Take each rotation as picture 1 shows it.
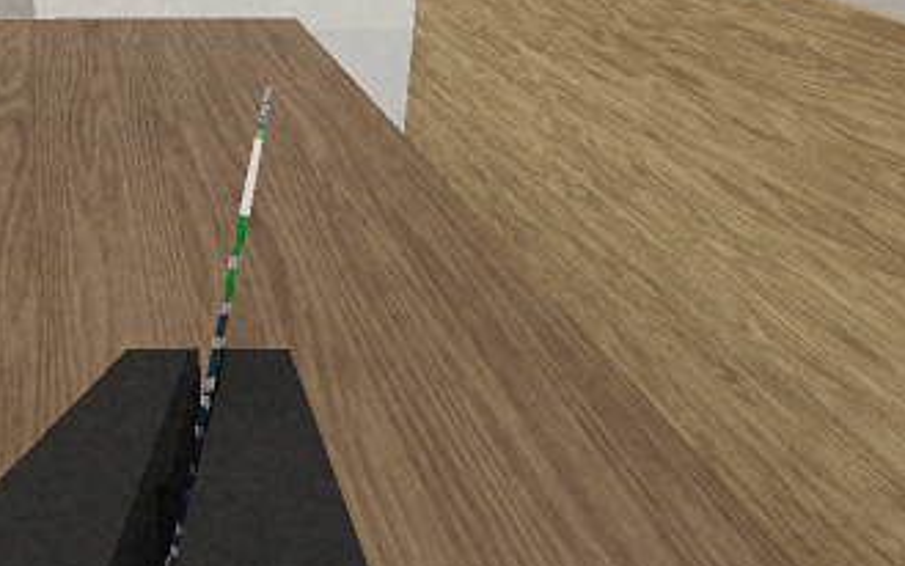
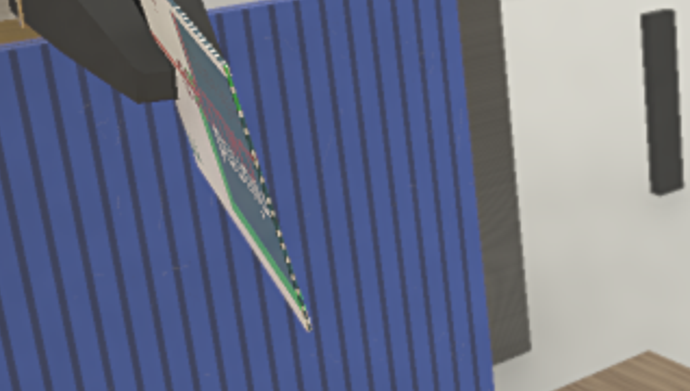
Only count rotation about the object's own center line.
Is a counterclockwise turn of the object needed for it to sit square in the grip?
yes

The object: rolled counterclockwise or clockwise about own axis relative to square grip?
clockwise
